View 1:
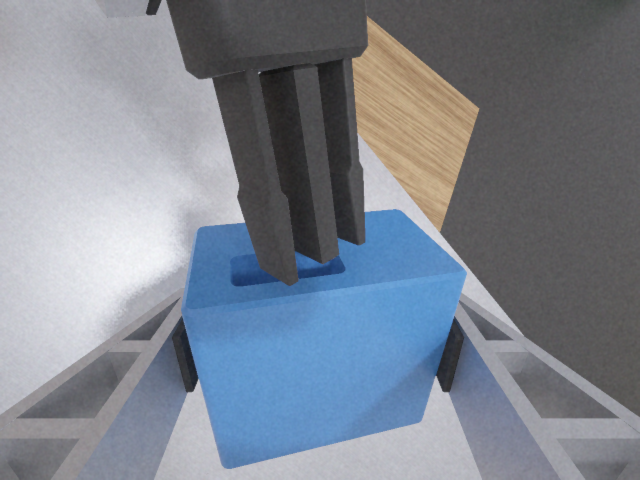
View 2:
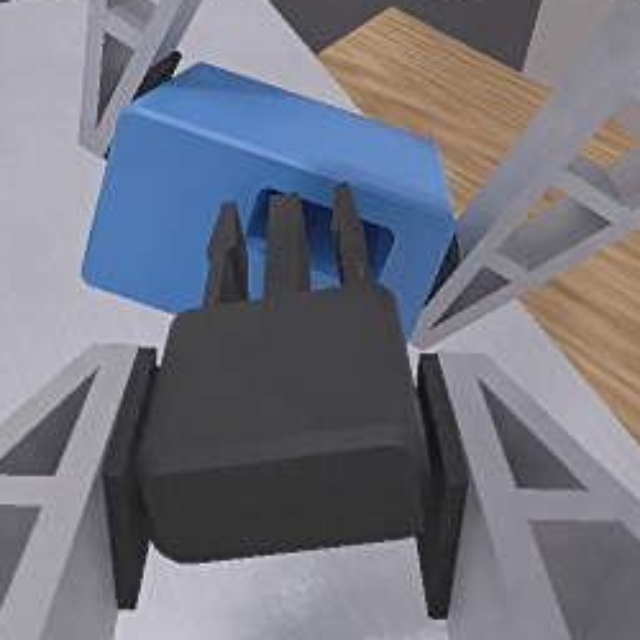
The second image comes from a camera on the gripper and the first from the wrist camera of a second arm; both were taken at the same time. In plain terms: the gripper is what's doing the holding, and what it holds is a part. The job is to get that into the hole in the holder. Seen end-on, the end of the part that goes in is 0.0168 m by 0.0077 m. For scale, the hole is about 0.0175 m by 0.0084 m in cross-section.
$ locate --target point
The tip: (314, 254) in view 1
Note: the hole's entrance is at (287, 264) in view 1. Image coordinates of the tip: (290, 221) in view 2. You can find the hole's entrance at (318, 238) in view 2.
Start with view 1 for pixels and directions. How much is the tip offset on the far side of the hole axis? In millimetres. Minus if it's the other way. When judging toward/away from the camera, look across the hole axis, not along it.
-1.1

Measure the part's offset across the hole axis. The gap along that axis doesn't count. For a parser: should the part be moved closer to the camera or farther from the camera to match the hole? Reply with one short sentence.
It should be moved farther from the camera.

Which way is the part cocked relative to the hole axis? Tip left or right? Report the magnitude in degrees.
8° right

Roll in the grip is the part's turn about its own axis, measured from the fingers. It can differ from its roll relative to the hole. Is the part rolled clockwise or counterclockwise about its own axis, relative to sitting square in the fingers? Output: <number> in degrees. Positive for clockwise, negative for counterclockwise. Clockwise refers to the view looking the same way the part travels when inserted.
-11

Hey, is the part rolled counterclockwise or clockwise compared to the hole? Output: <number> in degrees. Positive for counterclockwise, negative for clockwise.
28

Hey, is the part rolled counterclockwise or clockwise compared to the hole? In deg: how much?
28° counterclockwise

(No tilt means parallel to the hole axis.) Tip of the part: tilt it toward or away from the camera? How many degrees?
Away, 4°

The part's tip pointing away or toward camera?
toward
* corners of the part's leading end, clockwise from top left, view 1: (259, 267), (333, 229), (366, 241), (289, 286)
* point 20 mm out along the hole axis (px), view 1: (282, 134)
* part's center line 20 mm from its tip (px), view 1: (292, 115)
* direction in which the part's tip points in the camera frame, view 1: [0.13, 0.88, 0.46]
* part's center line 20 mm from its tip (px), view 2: (288, 309)
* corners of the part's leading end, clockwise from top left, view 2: (221, 202), (348, 181), (357, 239), (235, 258)
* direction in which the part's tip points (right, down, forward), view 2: [0.02, -0.45, 0.89]
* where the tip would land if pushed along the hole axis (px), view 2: (292, 214)
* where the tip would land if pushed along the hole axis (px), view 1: (314, 267)

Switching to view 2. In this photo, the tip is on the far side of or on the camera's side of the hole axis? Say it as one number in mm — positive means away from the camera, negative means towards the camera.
-2.0
